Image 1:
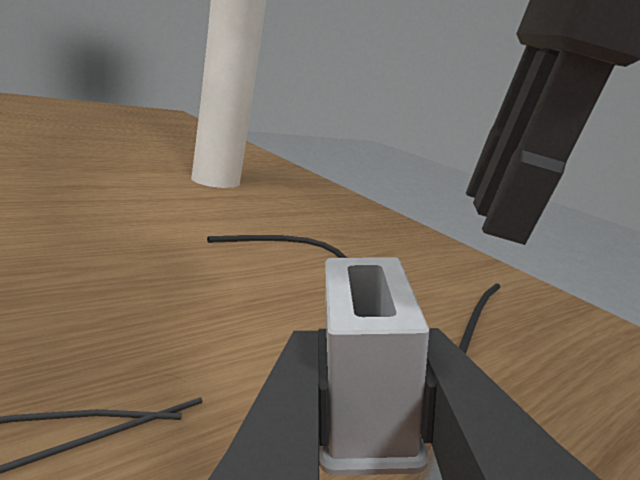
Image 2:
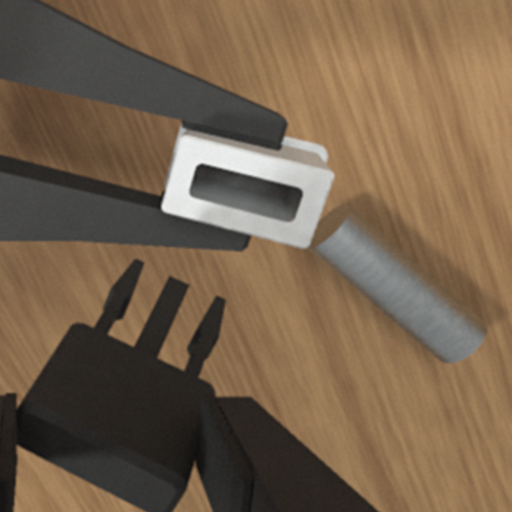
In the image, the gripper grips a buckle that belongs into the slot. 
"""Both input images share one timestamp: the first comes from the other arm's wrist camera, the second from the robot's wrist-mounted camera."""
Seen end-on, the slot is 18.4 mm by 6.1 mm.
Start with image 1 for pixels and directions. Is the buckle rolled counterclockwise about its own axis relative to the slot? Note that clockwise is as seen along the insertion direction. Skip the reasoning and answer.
No
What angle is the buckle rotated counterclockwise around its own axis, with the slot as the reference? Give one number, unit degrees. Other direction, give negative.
-8
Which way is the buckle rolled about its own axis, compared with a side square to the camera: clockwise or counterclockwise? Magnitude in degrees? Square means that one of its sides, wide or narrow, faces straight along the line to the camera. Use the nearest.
Counterclockwise, 18 degrees
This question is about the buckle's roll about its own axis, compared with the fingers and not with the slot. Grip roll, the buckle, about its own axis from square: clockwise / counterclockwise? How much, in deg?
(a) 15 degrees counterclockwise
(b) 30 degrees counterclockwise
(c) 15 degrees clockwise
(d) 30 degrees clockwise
c
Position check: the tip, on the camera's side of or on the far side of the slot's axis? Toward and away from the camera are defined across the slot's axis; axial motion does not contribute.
Camera's side
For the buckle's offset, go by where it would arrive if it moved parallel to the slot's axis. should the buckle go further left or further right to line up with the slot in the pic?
further left
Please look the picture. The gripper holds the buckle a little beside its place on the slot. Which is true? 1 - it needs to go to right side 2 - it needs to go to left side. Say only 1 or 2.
2
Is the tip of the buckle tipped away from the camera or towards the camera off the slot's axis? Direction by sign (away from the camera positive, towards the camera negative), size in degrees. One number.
+2
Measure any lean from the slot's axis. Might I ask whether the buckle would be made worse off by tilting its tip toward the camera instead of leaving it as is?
No
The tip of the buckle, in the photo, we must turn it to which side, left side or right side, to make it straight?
right
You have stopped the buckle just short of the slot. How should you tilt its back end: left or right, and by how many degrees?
Left, 16°
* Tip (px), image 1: (492,215)
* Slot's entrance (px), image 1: (369,288)
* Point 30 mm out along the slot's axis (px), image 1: (375,88)
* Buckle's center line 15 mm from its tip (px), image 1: (542,105)
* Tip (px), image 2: (174,291)
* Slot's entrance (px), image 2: (245,192)
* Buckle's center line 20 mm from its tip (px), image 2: (139,364)
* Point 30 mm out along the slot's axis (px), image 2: (247,236)
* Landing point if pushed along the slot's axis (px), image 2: (180,266)
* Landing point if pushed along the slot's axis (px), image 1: (480,307)
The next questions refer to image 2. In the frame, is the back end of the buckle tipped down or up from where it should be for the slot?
down
